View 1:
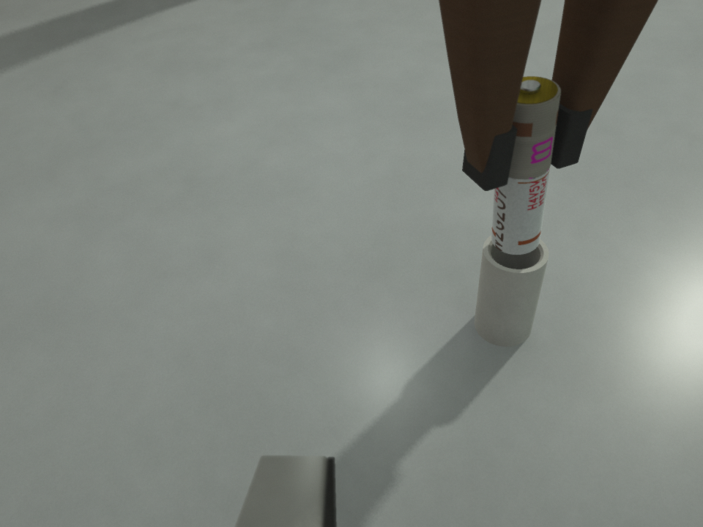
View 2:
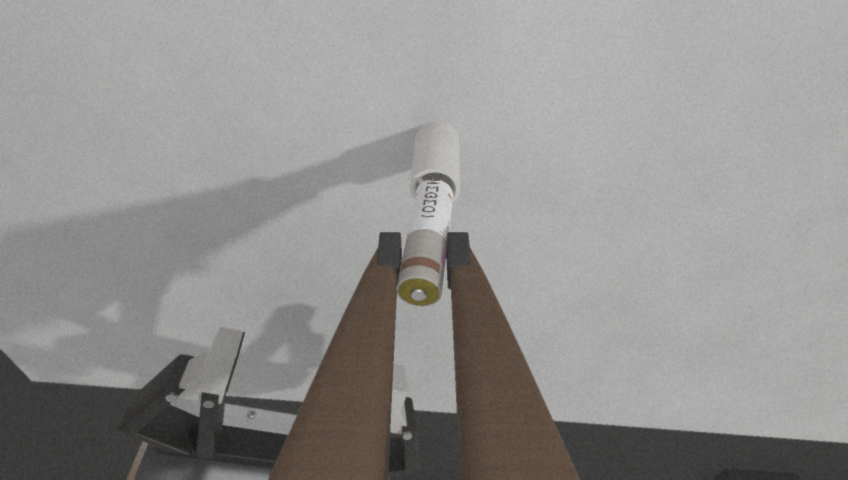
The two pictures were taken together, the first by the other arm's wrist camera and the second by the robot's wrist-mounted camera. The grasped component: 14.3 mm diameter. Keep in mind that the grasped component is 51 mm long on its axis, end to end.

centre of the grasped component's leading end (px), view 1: (515, 239)
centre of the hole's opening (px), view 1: (515, 250)
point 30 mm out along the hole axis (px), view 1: (529, 169)
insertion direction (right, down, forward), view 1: [0.08, 0.72, 0.69]
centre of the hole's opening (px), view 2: (434, 189)
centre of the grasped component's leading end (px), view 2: (434, 193)
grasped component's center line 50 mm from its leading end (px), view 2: (418, 292)
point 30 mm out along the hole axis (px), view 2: (432, 242)
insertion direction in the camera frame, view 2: [0.04, -0.69, 0.73]
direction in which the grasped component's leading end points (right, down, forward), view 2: [0.11, -0.69, 0.72]
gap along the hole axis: 4 mm
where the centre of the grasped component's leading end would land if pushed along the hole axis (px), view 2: (434, 187)
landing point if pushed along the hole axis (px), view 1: (513, 248)

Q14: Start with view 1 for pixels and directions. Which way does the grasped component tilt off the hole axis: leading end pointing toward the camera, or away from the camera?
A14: away

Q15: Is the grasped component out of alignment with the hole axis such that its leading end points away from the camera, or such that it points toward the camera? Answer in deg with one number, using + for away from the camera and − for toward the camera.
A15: 3

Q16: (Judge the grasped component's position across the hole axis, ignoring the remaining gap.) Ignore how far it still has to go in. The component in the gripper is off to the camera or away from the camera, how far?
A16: Away from the camera, 1 mm.

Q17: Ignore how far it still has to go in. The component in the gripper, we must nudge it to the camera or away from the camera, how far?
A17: To the camera, 1 mm.

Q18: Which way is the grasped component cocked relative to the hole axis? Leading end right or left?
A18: right

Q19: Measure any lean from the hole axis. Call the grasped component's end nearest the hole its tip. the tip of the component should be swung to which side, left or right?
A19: left

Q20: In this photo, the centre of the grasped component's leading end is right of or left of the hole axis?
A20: left

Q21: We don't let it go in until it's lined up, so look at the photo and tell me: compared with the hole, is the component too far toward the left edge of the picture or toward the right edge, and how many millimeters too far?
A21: Toward the left edge, 1 mm
